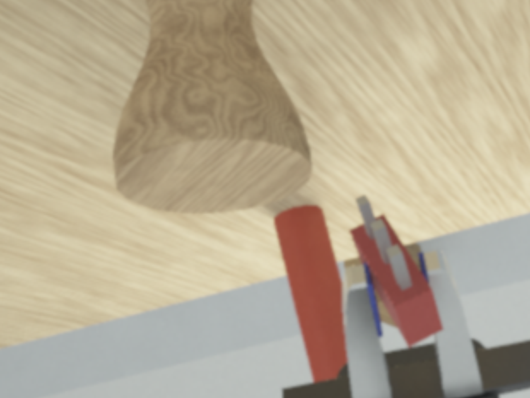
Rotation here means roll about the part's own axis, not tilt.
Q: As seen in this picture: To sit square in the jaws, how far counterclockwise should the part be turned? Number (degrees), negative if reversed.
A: -17
